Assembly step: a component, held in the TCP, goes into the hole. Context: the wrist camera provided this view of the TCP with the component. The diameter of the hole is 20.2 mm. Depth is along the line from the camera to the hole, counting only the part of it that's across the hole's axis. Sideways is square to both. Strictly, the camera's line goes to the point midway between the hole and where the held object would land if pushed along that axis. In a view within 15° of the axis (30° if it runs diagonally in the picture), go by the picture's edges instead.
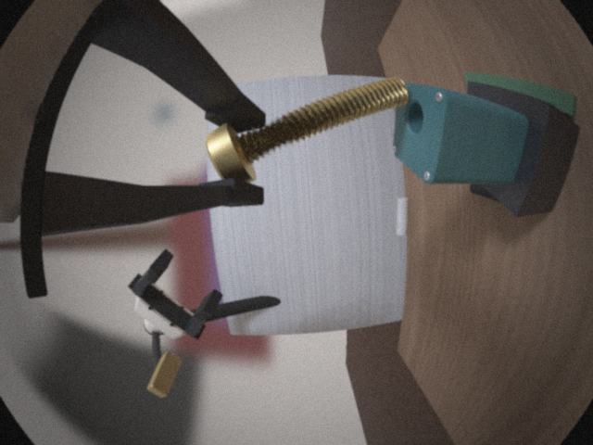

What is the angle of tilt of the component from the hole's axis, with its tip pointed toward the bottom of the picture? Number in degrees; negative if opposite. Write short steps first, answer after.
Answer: Tip at (400, 90)
50 mm back along its center line: (333, 111)
If it were straight, that would be at (325, 87)
The difference has a component of 24.5 px toward the bottom of the picture
At about 1.6 px/mm, that's 24.5 / 1.6 = 15.3 mm
Its tail end leans asin(15.3 / 50) = 18° that way, so its tip points toward the top of the picture
Answer: -18
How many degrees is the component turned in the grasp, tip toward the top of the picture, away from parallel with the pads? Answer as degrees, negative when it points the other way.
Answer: 24
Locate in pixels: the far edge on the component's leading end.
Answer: (392, 91)
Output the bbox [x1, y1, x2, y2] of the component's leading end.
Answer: [391, 77, 408, 103]
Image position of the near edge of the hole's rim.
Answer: (421, 119)
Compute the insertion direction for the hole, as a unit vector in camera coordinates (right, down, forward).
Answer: [1.00, -0.08, -0.02]
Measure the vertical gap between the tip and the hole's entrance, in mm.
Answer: 4.4 mm
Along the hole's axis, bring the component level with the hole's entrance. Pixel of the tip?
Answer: (405, 91)
